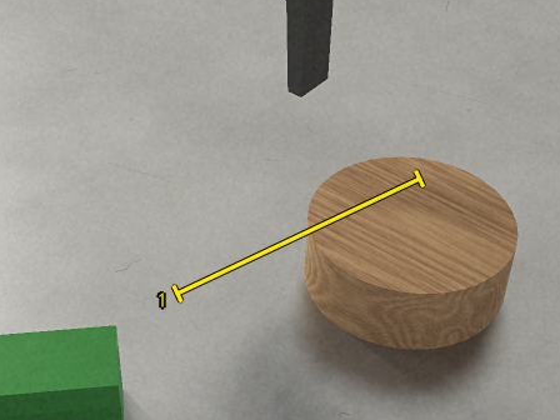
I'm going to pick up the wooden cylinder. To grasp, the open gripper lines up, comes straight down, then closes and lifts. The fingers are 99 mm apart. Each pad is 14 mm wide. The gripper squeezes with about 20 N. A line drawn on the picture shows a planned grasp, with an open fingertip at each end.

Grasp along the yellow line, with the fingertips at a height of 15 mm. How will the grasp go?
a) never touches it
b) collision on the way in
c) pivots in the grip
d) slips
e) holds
b
